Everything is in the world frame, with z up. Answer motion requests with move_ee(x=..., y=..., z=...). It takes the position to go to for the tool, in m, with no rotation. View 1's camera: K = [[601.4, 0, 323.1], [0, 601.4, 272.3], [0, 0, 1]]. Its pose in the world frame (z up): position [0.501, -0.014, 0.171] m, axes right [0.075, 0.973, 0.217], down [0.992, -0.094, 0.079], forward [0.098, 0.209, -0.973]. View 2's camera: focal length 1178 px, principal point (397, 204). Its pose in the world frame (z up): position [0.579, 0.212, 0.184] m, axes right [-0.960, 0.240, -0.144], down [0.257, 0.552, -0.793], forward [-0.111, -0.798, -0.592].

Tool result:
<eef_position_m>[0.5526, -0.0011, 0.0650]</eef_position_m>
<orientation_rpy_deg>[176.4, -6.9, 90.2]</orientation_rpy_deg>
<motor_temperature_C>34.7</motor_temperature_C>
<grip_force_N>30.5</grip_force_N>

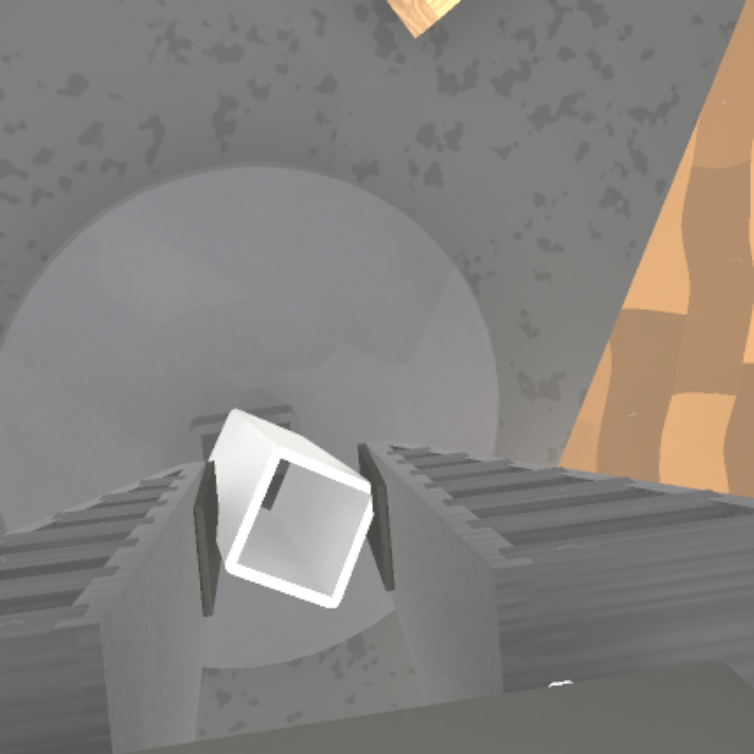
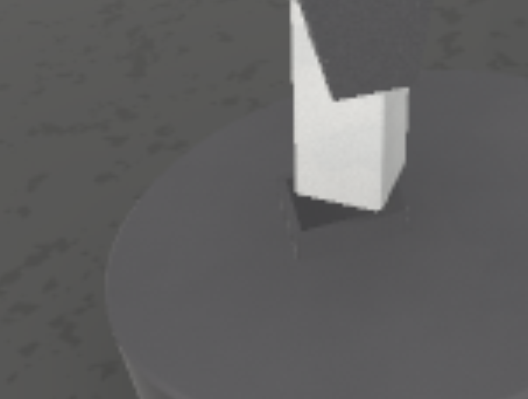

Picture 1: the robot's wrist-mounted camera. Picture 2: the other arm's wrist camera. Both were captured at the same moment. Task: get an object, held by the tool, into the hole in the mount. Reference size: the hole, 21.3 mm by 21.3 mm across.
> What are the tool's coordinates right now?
[0.5526, -0.0011, 0.0650]
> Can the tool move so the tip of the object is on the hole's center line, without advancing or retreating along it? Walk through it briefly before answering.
Now at [0.5526, -0.0011, 0.0650]
Move by [0.0035, -0.0007, 0.0000]
x: 0.5526 + 0.0035 = 0.5561
y: -0.0011 - 0.0007 = -0.0018
z: 0.0650 + 0.0000 = 0.0650
Answer: move_ee(x=0.5561, y=-0.0018, z=0.0650)
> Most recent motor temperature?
34.7 C
